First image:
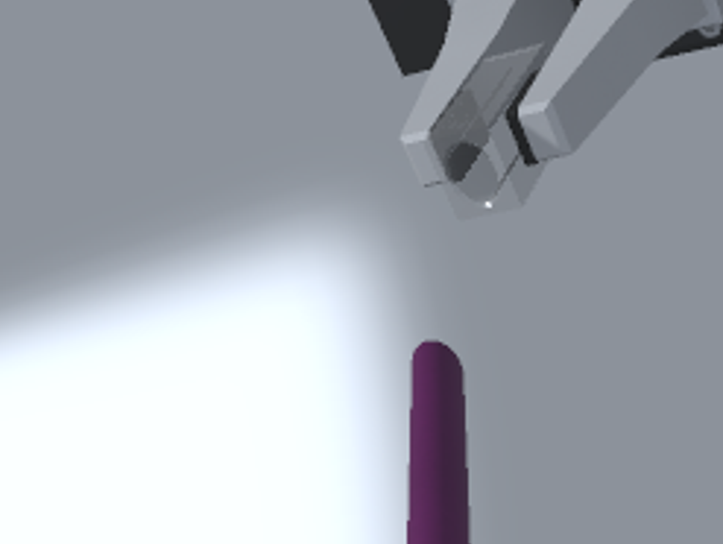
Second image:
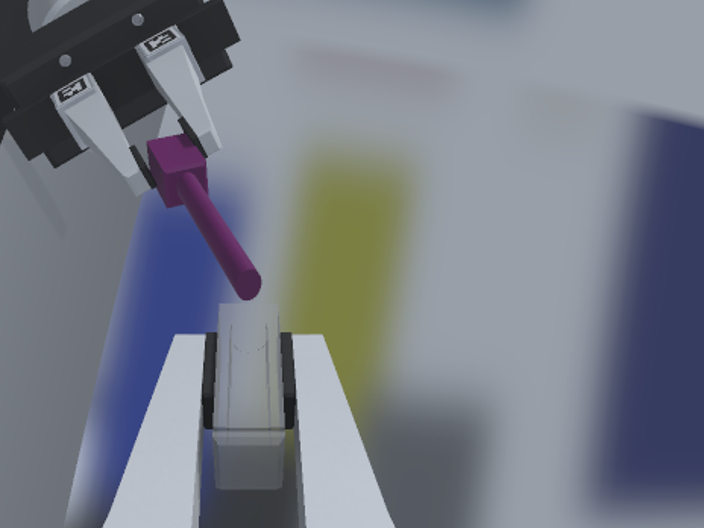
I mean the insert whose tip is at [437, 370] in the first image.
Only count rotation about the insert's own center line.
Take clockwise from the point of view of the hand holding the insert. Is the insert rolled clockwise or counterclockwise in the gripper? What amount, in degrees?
counterclockwise, 20.5°
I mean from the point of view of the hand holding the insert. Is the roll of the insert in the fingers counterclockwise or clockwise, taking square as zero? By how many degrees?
counterclockwise, 20.5°
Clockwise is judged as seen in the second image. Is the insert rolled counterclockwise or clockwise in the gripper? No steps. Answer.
clockwise
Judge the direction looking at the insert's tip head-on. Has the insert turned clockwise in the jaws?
yes
